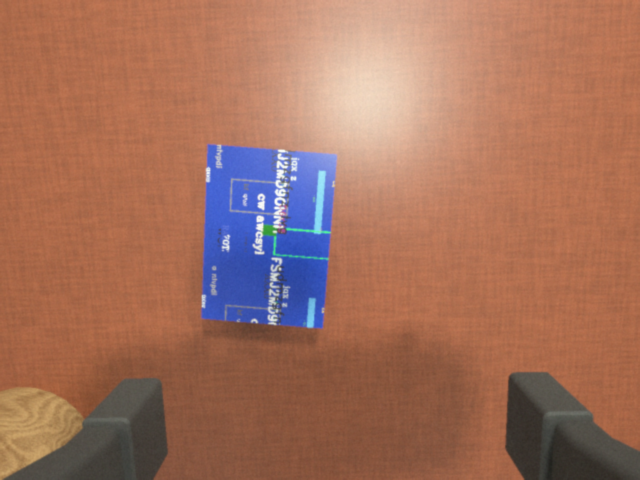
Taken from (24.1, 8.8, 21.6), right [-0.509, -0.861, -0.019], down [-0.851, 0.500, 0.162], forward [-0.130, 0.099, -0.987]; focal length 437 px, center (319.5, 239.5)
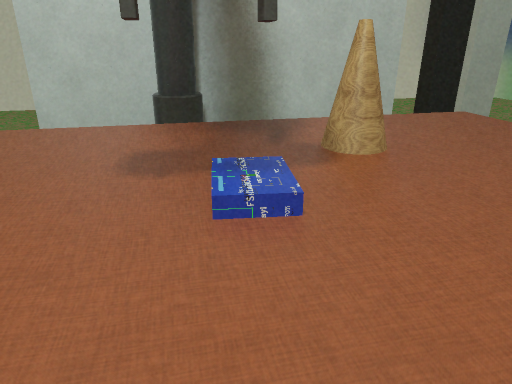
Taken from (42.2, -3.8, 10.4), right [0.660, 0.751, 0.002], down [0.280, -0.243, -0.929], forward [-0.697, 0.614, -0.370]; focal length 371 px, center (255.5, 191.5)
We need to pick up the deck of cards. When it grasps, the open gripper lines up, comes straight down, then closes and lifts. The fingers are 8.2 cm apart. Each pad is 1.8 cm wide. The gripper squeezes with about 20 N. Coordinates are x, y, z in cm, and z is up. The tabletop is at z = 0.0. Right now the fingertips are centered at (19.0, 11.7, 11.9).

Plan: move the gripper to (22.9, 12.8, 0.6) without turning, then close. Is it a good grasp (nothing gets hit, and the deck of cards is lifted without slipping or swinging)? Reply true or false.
true

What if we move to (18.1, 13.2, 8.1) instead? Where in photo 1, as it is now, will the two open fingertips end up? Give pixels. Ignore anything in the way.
(183, 395) and (430, 391)

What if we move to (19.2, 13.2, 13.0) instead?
(85, 466) and (458, 461)

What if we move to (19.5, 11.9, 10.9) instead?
(161, 384) and (475, 379)

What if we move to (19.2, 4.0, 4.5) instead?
(394, 216) and (607, 211)

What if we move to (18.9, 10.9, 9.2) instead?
(220, 355) and (494, 350)

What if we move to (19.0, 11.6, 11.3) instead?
(176, 403) and (498, 398)
